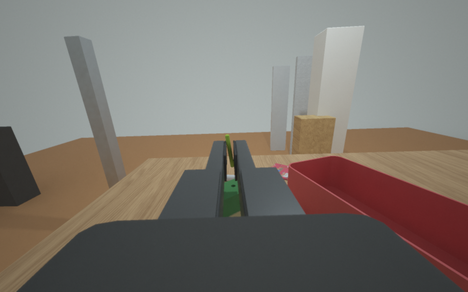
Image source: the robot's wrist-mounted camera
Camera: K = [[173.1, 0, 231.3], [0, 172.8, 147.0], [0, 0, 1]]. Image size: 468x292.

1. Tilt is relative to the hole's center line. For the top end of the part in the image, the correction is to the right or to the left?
right
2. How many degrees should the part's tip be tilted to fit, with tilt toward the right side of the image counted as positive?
-7°
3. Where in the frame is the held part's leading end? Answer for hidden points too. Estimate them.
[232, 166]
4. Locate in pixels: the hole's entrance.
[233, 185]
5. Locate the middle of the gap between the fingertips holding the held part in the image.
[230, 151]
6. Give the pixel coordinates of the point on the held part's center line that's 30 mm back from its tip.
[227, 140]
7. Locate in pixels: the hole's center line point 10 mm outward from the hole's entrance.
[232, 177]
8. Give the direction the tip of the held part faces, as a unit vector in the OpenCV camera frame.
[0.16, 0.94, 0.31]
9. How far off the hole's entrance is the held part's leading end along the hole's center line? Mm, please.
23 mm
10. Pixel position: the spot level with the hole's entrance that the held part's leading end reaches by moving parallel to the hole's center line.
[233, 185]
